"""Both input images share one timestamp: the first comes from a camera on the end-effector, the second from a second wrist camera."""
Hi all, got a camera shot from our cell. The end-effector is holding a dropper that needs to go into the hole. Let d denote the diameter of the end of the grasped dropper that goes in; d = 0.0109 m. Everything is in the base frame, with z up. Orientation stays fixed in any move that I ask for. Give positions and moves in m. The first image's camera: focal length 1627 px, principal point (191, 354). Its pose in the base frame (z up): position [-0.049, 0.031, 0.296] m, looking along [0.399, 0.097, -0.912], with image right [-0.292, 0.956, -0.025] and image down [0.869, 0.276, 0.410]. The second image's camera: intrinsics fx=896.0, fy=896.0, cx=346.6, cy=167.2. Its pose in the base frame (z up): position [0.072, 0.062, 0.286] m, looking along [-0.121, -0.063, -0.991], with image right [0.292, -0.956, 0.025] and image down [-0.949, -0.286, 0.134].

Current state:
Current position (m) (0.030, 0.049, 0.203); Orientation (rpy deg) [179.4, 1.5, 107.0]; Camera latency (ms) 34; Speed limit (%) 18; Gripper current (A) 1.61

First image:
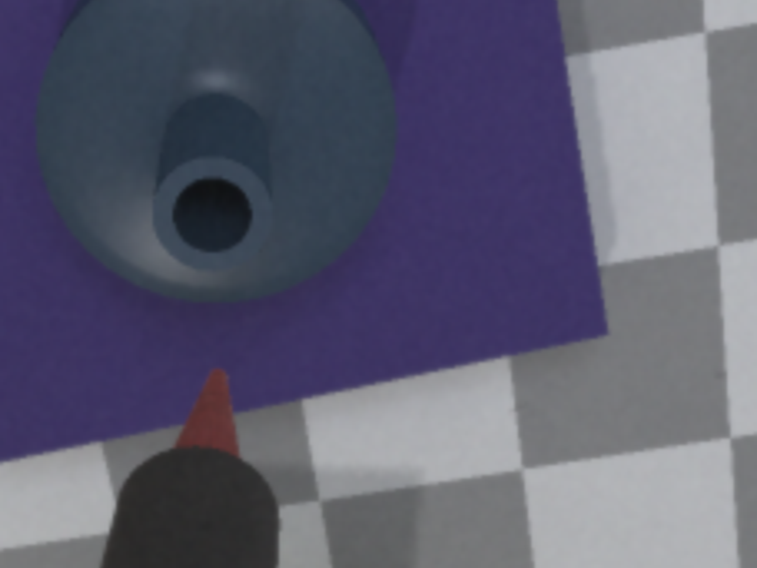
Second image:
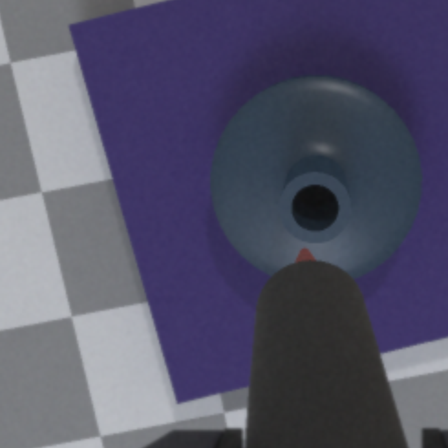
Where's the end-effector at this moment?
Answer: (0.030, 0.049, 0.203)
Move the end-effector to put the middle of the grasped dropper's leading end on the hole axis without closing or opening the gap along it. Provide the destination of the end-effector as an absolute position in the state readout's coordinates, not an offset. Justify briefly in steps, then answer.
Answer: Now at (0.030, 0.049, 0.203)
Move by (-0.001, -0.002, 0.000)
x: 0.030 - 0.001 = 0.029
y: 0.049 - 0.002 = 0.047
z: 0.203 + 0.000 = 0.203
Final answer: (0.029, 0.047, 0.203)
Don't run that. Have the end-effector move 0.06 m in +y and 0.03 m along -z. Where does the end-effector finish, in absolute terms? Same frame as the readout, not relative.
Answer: (0.030, 0.109, 0.173)
